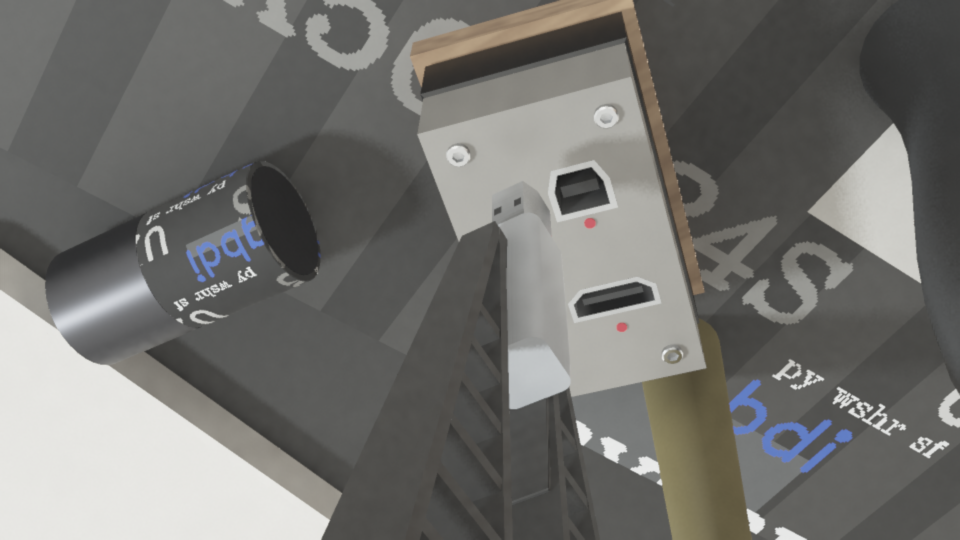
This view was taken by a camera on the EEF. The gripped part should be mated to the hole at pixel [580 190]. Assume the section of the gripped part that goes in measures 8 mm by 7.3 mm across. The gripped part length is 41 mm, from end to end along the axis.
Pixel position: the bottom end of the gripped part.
(517, 203)
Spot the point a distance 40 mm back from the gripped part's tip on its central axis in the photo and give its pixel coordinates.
(522, 367)
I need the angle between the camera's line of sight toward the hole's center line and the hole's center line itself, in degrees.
31 degrees
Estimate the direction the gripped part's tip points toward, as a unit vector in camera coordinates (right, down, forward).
[0.01, -0.60, 0.80]
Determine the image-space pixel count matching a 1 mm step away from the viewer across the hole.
5.0
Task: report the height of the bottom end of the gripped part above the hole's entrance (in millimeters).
10.8 mm
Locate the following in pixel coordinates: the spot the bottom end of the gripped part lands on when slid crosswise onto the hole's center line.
(582, 224)
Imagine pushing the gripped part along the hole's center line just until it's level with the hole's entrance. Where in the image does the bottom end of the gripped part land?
(518, 170)
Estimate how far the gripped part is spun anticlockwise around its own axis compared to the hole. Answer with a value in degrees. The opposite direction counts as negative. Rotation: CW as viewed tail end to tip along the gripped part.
12
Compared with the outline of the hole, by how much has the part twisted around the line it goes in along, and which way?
Anticlockwise, 12°.
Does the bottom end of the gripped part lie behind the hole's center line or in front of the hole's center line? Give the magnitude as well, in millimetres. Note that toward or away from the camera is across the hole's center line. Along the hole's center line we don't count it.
In front, 4.4 mm
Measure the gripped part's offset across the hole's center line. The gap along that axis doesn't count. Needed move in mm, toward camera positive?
-4.4 mm
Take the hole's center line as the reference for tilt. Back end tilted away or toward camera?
away
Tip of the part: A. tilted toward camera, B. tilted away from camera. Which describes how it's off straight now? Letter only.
A
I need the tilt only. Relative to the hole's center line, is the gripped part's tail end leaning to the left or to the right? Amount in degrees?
Right, 1 degree
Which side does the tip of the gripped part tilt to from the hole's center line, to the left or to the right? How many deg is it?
Left, 1 degree
